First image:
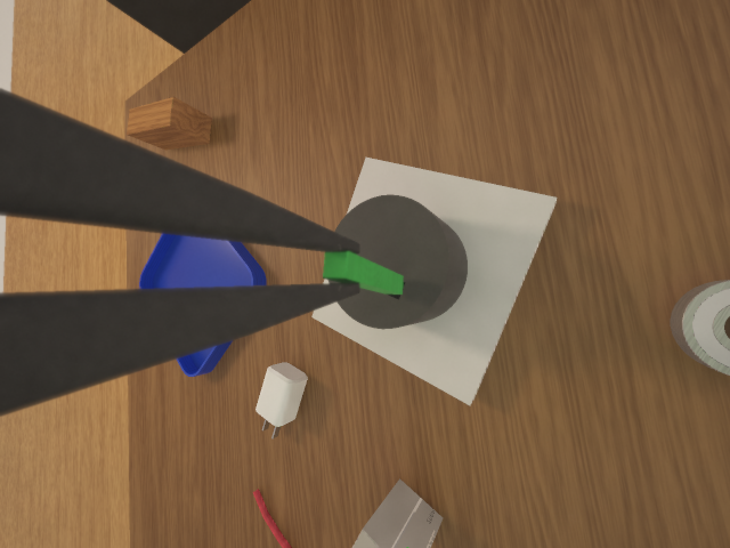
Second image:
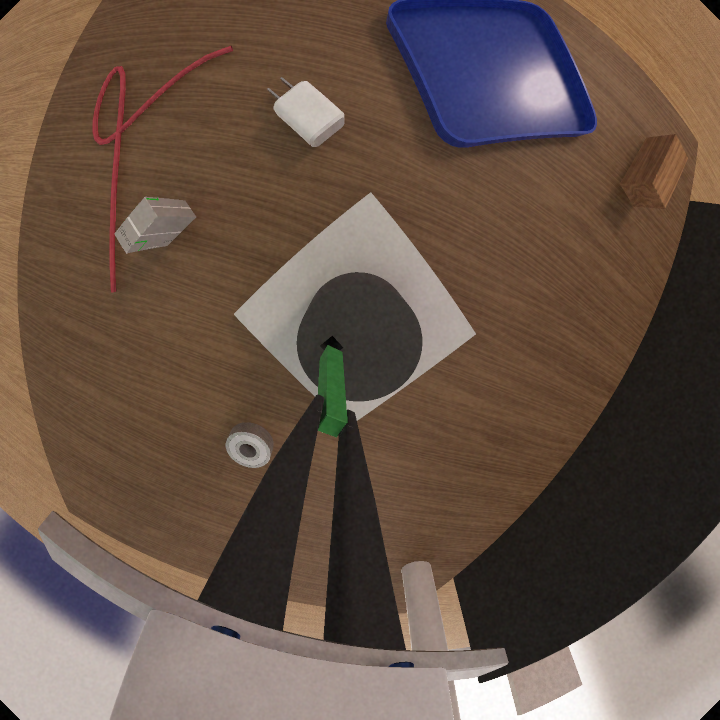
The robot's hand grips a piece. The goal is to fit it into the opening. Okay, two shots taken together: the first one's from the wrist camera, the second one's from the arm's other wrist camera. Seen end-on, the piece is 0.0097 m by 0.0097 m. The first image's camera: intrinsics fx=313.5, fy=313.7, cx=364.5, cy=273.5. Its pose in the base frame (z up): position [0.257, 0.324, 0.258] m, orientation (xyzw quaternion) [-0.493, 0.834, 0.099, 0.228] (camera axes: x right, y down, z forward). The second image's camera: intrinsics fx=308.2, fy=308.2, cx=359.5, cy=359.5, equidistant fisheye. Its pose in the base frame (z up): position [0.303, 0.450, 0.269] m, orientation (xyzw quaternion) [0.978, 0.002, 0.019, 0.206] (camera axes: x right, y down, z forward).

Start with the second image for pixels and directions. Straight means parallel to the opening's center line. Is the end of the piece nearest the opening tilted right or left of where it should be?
left
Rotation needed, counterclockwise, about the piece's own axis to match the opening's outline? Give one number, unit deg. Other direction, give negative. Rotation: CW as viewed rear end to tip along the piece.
-20.4
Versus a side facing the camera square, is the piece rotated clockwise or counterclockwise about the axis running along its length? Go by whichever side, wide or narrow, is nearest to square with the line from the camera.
clockwise
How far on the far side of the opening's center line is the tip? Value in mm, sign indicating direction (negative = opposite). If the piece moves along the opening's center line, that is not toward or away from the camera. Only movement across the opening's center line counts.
2.8
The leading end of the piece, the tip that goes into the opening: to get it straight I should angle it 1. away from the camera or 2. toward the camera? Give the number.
1
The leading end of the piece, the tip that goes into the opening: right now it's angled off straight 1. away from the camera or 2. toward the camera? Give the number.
2
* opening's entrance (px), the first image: (394,287)
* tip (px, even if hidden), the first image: (394,285)
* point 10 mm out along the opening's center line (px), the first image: (386,287)
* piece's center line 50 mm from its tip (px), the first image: (351,270)
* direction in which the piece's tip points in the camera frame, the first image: [0.42, 0.15, 0.90]
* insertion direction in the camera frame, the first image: [0.48, 0.06, 0.88]
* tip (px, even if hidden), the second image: (331,354)
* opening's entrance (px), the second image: (331,346)
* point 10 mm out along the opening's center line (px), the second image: (330,353)
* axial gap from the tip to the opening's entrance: 5.4 mm
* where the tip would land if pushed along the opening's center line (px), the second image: (331,351)
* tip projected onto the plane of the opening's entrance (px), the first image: (398,285)
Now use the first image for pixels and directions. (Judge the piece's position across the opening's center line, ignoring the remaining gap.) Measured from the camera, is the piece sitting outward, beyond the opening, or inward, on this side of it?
Inward
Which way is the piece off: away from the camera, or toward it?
toward
